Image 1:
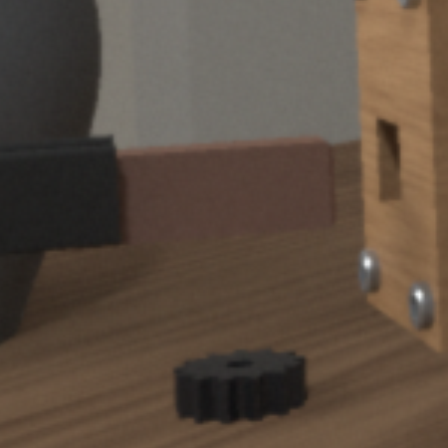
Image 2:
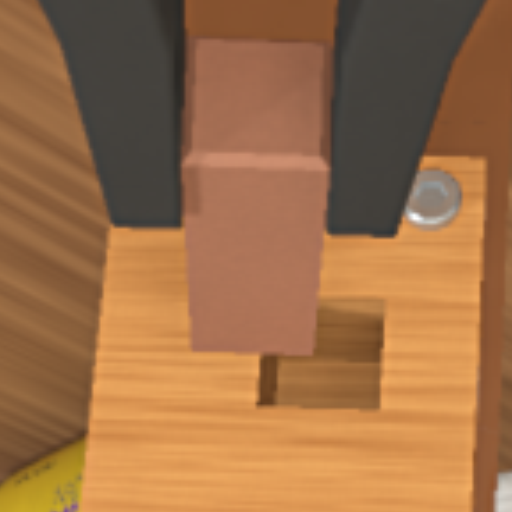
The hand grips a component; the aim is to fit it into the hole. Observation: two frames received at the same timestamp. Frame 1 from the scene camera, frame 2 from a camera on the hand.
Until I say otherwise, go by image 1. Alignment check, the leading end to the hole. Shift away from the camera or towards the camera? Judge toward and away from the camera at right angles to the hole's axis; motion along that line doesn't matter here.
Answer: Away
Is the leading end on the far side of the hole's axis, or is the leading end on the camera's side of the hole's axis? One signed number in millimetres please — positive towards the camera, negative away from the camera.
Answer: +5.8
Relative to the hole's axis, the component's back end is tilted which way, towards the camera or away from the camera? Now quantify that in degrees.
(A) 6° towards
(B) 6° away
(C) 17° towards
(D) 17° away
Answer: B
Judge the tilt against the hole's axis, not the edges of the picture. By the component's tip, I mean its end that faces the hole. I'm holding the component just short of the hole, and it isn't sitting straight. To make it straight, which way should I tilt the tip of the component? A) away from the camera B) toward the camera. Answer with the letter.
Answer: A
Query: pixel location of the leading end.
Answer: (330, 180)
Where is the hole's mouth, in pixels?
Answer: (389, 164)
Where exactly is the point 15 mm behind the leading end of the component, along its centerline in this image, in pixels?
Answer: (219, 188)
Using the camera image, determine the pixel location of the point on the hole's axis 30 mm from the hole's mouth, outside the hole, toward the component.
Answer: (175, 183)
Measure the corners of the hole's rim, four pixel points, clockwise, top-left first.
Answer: (376, 116), (398, 125), (402, 213), (379, 201)
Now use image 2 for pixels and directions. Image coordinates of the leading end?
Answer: (254, 301)
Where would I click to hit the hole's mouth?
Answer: (321, 352)
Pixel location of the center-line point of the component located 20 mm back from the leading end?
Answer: (256, 201)
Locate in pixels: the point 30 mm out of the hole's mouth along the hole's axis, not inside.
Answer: (298, 207)
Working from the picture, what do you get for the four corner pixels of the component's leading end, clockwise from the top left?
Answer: (204, 252), (307, 256), (304, 351), (200, 347)
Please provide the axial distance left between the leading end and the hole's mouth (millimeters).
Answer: 9.9
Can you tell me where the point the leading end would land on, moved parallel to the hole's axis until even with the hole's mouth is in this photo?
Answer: (263, 344)
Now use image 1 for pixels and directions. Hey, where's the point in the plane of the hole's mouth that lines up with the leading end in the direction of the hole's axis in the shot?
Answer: (400, 173)
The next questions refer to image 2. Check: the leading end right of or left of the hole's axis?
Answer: Left
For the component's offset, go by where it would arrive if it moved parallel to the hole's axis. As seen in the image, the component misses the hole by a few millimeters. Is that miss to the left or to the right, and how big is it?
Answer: To the left, 5.7 mm
